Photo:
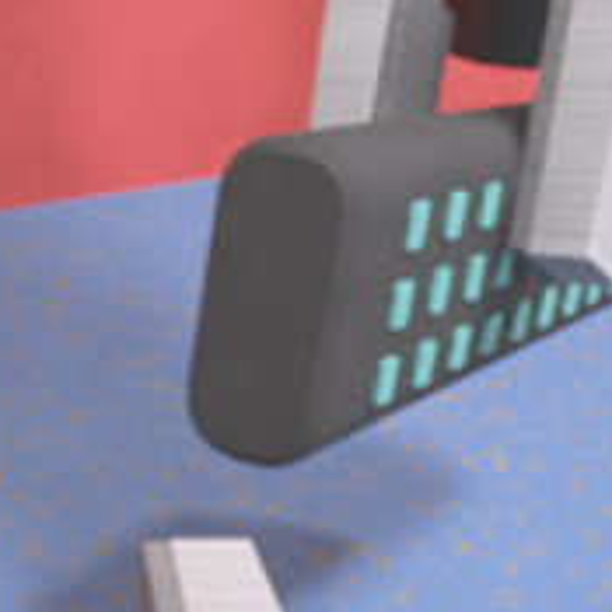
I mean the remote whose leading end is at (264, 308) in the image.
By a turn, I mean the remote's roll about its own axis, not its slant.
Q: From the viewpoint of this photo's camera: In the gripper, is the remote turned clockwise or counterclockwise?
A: clockwise
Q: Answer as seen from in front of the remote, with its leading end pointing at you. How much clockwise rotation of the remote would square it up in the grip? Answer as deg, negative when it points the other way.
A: -8
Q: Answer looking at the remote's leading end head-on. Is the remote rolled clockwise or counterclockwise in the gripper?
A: clockwise
